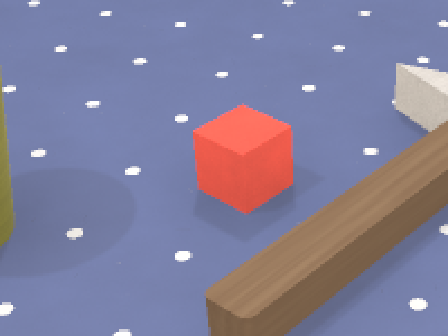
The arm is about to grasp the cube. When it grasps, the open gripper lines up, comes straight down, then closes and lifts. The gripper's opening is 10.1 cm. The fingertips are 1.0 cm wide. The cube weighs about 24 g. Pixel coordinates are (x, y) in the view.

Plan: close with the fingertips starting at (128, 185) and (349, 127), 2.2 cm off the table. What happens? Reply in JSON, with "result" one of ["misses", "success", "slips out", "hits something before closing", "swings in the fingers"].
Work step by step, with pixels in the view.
Way in: clear.
The fingers overlap it by 0.8 cm from their tips.
Width at the pads: 3.3 cm
Once gripped, the pads press on it about 10° from head-on.
Weight: about 24 g
Center of mass: (244, 158), 0.9 cm horizontally from the middle of where it's gripped
The pads can hold that.
Answer: {"result": "success"}
